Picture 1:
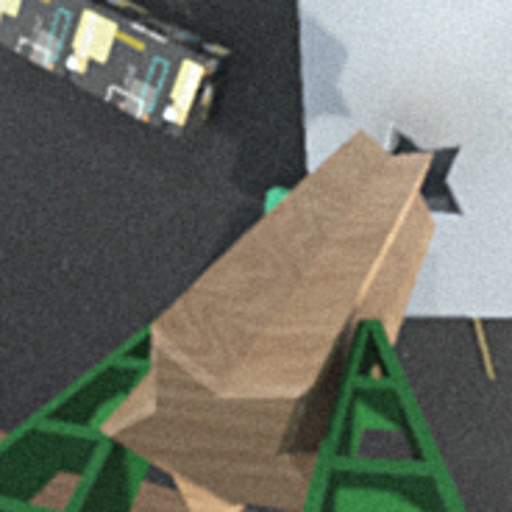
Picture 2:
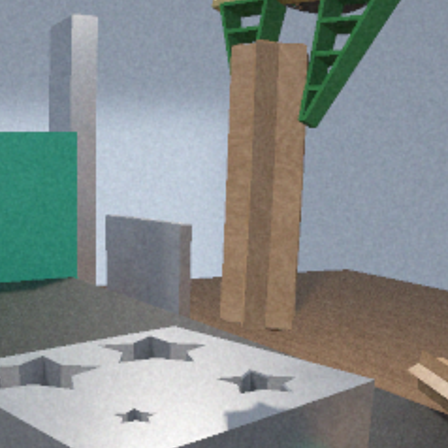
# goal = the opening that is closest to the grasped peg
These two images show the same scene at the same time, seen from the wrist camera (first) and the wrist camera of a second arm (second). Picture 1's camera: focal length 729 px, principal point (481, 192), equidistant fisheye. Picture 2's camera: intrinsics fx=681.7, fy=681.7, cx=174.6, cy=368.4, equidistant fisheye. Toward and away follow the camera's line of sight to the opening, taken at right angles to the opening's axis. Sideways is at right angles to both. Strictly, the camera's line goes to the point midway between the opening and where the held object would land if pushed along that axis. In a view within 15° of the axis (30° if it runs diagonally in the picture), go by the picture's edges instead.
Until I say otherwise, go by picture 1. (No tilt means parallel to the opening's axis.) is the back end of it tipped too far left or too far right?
left
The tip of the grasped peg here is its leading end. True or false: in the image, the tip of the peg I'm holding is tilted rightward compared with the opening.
True
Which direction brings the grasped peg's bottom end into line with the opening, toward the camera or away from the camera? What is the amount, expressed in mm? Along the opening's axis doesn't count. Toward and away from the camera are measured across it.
4.1 mm away
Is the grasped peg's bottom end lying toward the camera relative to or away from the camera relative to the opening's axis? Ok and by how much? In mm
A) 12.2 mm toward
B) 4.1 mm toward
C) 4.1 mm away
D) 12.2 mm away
B
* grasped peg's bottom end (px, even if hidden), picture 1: (383, 187)
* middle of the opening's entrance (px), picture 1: (412, 182)
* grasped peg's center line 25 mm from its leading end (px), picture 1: (366, 213)
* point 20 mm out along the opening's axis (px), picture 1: (405, 198)
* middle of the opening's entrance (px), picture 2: (259, 381)
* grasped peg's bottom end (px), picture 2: (259, 323)
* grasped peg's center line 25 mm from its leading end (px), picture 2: (263, 272)
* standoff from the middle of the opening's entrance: 32.3 mm
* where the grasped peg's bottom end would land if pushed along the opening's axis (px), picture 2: (256, 386)
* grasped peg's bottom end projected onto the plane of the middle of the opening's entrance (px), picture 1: (398, 162)
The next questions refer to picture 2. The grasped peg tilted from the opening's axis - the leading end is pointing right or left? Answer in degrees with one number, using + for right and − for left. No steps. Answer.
-1
